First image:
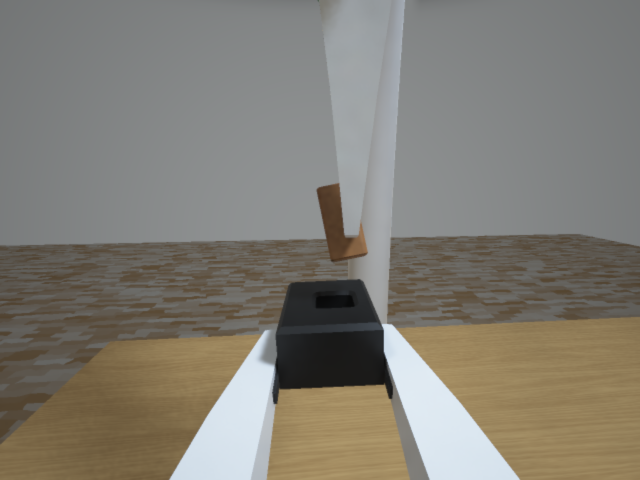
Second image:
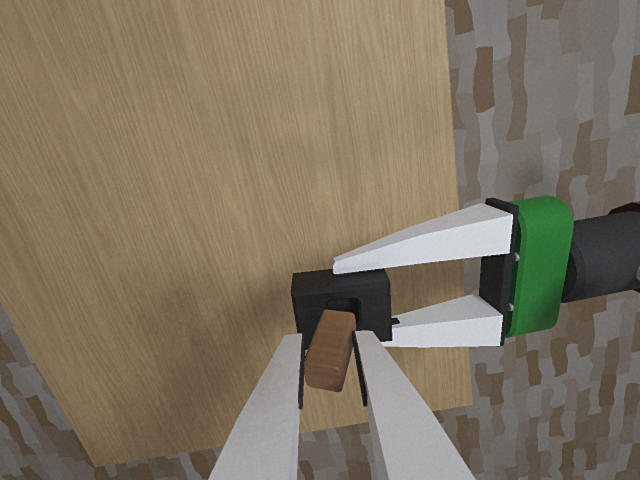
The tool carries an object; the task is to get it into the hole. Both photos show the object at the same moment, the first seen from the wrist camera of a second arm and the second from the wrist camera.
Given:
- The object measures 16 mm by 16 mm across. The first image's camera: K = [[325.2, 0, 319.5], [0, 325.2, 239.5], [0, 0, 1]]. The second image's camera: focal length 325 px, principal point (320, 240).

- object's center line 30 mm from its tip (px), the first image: (335, 193)
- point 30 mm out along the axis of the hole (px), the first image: (331, 231)
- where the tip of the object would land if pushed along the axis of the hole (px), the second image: (337, 303)
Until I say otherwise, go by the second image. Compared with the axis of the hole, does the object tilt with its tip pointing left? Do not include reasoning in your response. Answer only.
no
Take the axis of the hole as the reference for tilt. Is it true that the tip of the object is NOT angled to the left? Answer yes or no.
yes
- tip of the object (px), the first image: (349, 258)
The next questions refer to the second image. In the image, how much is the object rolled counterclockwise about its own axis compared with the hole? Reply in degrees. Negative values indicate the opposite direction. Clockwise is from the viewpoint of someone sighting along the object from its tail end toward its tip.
-2
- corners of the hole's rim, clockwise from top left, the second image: (326, 302), (357, 299), (359, 325), (330, 328)
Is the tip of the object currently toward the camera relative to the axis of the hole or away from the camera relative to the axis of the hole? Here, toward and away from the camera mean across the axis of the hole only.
toward
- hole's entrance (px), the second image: (343, 314)
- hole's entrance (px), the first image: (334, 298)
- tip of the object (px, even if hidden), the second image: (339, 322)
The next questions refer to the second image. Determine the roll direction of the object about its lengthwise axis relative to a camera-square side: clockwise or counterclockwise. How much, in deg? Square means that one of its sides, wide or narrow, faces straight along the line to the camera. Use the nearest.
counterclockwise, 17 degrees
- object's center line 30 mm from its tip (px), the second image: (323, 373)
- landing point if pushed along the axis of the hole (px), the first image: (350, 295)
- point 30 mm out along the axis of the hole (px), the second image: (349, 351)
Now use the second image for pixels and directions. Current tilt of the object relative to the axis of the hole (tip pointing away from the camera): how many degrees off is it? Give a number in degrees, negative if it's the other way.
-8
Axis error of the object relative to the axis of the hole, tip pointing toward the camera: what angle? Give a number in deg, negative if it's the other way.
8
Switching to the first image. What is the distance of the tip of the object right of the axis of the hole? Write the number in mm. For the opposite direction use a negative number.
7.0
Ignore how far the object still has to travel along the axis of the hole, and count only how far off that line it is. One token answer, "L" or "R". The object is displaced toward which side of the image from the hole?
R
